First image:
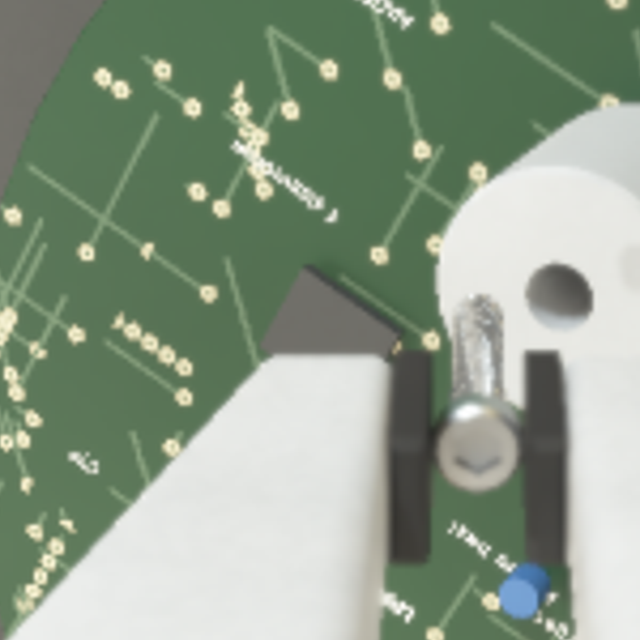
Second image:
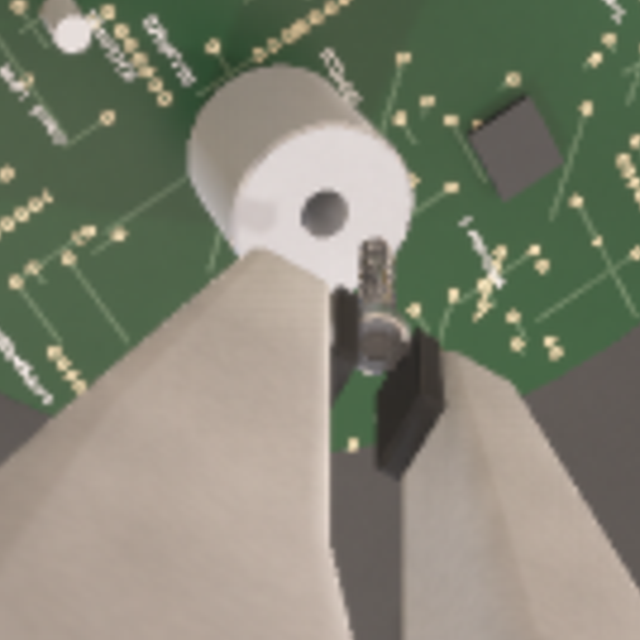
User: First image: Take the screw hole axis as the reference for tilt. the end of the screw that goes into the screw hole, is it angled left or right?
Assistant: left

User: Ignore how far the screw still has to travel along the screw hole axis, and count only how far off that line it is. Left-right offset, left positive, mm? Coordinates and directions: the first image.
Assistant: 3.4 mm

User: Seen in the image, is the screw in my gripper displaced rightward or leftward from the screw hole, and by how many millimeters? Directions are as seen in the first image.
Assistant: Leftward, 3.4 mm

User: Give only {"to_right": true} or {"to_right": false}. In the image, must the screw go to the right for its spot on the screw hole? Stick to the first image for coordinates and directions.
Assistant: {"to_right": true}
